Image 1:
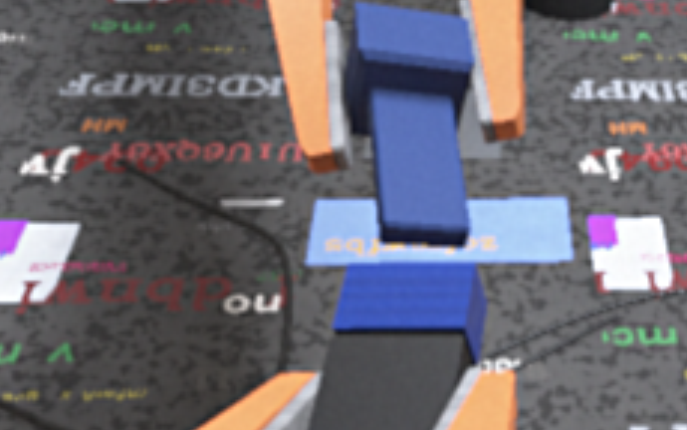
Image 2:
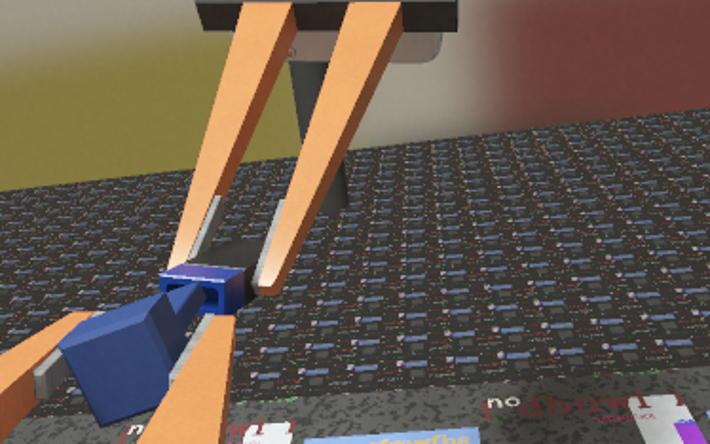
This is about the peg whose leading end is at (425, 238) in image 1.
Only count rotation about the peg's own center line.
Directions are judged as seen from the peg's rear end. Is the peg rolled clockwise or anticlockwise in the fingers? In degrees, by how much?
anticlockwise, 22°
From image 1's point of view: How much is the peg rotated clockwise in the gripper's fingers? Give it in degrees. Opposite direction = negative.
22
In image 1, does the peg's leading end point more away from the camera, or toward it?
toward
